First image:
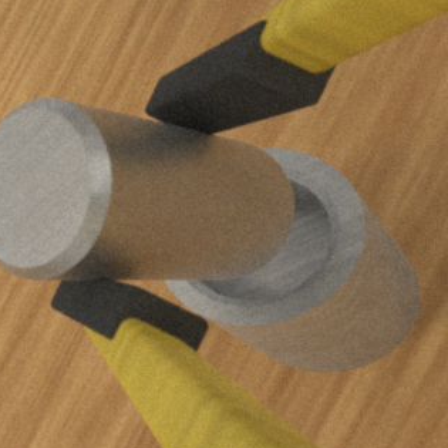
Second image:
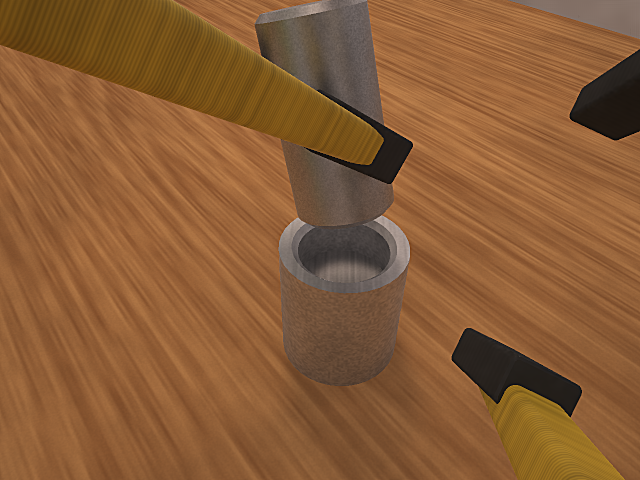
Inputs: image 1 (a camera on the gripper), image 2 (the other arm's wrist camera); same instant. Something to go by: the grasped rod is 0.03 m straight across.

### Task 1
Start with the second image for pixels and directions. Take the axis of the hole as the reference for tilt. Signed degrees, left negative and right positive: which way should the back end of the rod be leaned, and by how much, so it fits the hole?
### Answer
+13°
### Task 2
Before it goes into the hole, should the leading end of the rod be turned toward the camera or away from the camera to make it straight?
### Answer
away
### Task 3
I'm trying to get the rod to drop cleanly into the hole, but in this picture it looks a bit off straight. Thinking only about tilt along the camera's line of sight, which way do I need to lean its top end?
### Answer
Toward the camera
